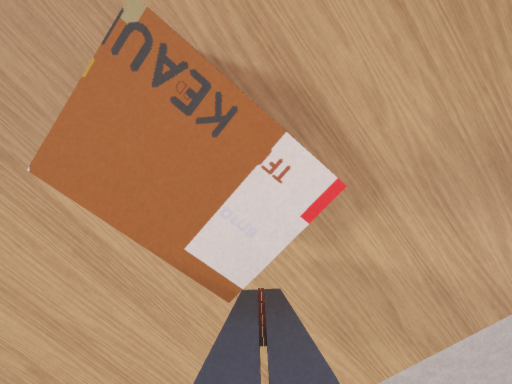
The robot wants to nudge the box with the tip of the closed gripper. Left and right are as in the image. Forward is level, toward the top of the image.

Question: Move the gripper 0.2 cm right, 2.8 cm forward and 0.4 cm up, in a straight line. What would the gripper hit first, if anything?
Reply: The box

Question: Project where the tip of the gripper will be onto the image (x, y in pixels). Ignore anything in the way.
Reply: (266, 249)
